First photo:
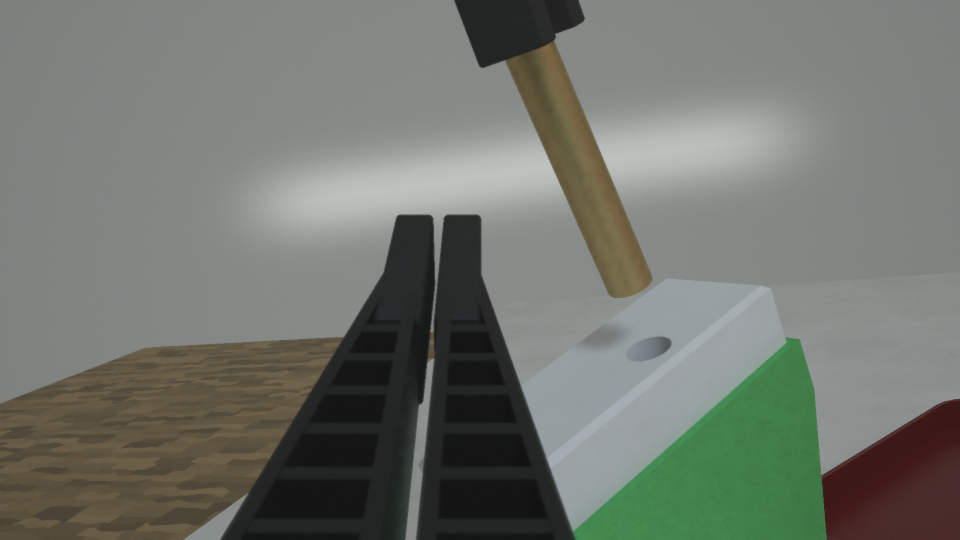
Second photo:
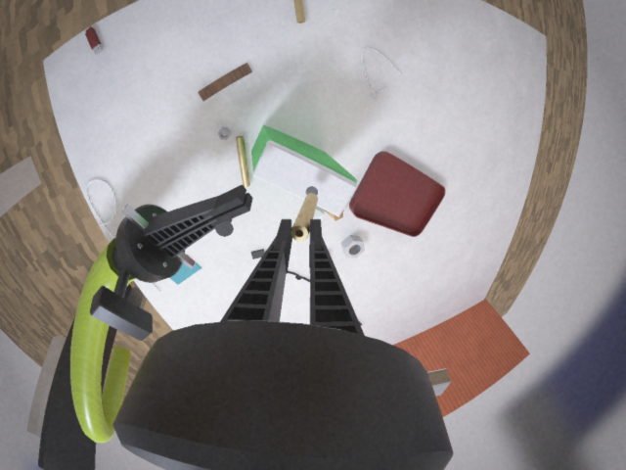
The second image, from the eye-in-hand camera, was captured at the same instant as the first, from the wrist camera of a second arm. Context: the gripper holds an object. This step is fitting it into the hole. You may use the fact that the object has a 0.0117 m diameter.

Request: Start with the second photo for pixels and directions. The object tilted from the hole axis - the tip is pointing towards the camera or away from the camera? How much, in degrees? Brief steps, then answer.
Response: If it were straight, the object would be seen about 18° from end-on
It's seen about 18° from end-on
Its tail end leans 18 - 18 = 0°
Final answer: 0°
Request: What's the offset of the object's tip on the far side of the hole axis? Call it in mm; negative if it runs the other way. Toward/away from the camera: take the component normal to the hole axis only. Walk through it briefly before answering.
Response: The second photo: tip at (311, 199), hole at (311, 192)
The first photo: tip at (630, 284), hole at (648, 348)
Let g be the gap along the axis, d the offset away from the second photo's camera, and s the offset to the right in the second photo
s ≈ 0.1 mm
In the second photo it looks 6.4 mm out along the axis: 0.29 g + 0.96 d = 6.4
In the first photo it looks 16.4 mm out along the axis: 0.9 g - 0.18 d + 0.4 s = 16.4
Solving: g = 18.4 mm, d = 1.1 mm
Final answer: 1.1
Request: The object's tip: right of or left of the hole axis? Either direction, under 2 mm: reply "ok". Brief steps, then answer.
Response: Tip at (311, 199), hole at (311, 192)
Gap along the axis ≈ 18.4 mm
Pushed straight in, it lands at (311, 193)
Its miss has a component of 0.1 px right
Scale that way ≈ 1.02 px/mm
Offset = 0.1 / 1.02 = 0.1 mm
Final answer: ok
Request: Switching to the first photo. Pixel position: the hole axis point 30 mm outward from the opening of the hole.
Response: (611, 244)
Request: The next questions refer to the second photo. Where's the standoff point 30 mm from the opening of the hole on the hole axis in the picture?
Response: (311, 202)
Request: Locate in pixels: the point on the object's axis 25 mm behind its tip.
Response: (308, 208)
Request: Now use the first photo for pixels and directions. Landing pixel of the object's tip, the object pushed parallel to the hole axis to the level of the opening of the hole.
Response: (652, 348)
